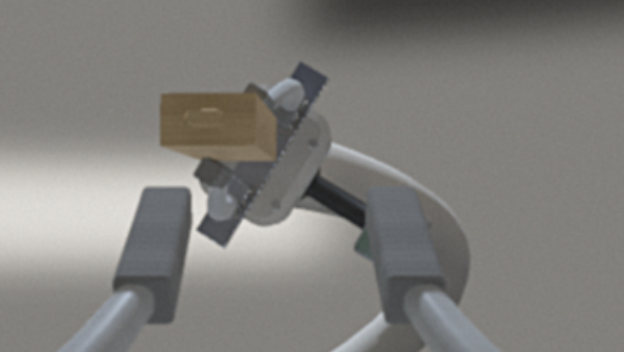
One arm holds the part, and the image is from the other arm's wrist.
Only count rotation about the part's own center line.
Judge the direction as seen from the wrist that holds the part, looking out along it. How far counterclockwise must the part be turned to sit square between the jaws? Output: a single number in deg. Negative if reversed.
32
